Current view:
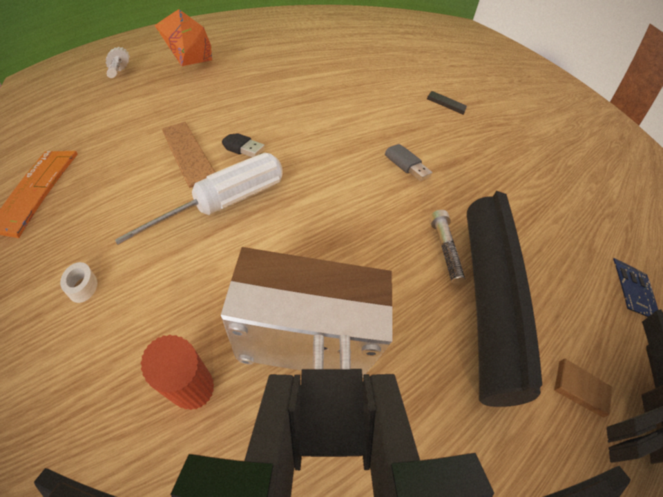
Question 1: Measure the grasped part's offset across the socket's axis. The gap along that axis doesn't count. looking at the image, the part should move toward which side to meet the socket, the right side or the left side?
the right side
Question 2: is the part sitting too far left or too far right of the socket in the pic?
too far left
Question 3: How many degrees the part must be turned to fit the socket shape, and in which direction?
8° clockwise
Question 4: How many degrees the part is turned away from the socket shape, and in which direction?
8° counterclockwise
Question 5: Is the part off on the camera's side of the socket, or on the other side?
the camera's side
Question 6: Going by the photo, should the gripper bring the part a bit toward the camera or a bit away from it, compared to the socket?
A bit away from the camera, 13.5 mm.
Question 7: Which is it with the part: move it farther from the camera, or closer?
Move it farther from the camera, 13.5 mm.
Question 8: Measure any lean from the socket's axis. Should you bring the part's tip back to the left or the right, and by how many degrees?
The right, 5°
